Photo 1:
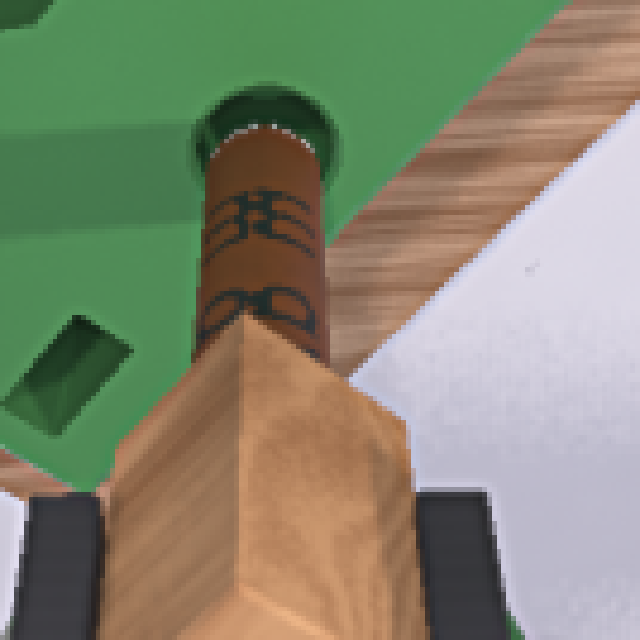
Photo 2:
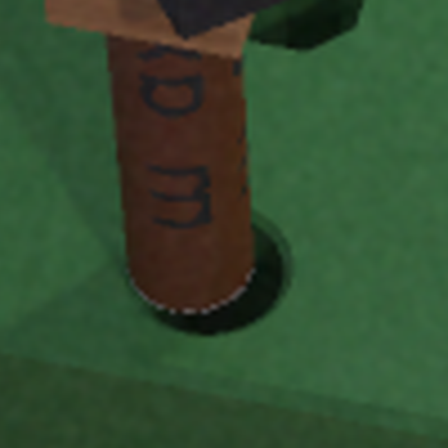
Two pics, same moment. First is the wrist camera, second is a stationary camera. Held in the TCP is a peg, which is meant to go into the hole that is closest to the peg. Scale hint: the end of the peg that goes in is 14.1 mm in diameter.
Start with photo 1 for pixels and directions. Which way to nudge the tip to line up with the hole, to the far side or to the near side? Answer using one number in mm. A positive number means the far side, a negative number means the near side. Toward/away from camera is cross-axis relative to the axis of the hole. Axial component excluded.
-2.1
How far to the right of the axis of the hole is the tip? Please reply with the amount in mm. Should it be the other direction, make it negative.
-0.2
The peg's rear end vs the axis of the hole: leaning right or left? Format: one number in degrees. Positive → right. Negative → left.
-1
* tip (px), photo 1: (263,177)
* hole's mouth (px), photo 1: (264,153)
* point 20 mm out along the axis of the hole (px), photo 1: (265,233)
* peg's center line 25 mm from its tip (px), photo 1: (261,283)
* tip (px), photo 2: (190,261)
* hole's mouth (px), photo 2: (208,267)
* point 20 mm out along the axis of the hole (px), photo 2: (202,163)
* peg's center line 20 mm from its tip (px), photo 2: (182,155)
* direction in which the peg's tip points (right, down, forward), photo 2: [-0.07, 0.57, 0.82]
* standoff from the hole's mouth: 2.4 mm
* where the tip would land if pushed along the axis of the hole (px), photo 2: (191,273)
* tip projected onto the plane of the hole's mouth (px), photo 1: (263,168)
